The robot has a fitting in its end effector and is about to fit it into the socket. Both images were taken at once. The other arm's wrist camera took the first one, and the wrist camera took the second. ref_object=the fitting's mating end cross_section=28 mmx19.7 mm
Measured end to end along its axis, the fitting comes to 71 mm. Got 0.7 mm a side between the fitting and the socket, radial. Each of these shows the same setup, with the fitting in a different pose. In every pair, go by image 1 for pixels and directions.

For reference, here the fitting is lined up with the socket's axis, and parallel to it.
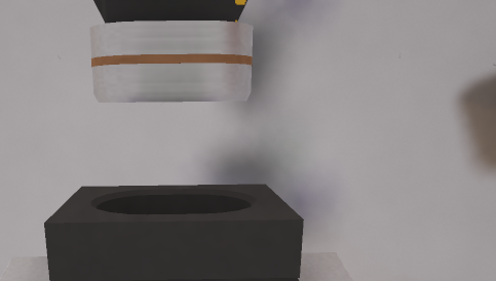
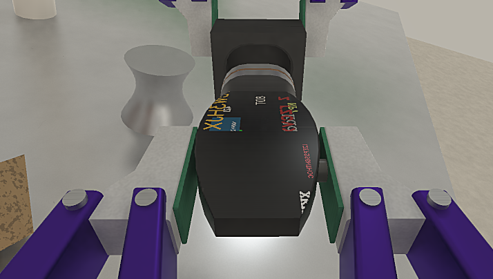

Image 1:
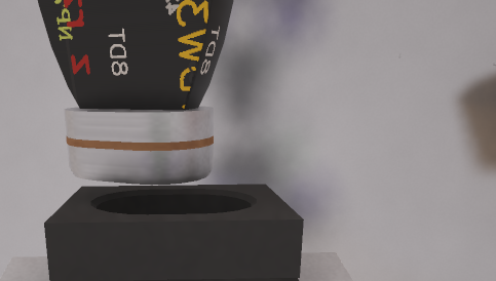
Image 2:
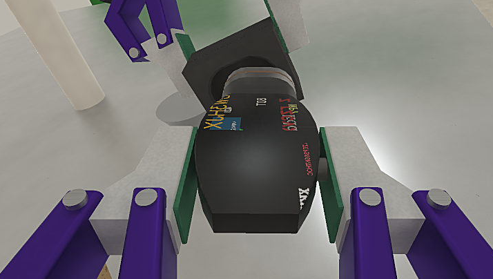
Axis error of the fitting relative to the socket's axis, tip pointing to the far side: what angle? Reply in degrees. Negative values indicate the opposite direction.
2
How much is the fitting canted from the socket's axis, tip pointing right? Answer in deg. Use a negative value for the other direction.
0
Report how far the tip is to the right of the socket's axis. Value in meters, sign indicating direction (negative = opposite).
-0.0062
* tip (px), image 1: (140, 172)

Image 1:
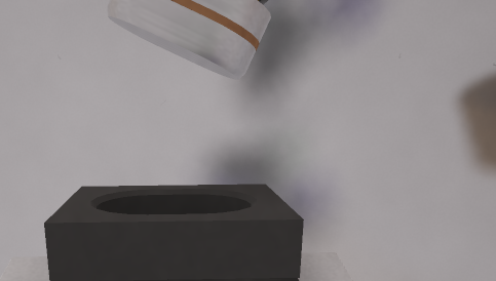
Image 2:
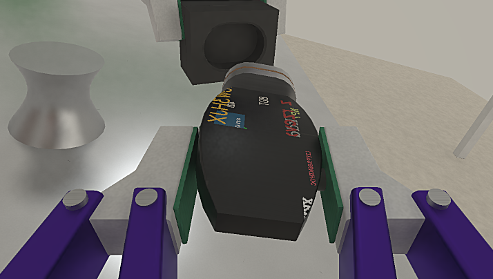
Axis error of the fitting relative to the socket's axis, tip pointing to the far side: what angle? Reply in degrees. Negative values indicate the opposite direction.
0
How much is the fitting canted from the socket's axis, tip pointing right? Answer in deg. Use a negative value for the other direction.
-25
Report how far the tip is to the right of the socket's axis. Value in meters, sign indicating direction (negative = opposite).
0.0004
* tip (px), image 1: (174, 49)
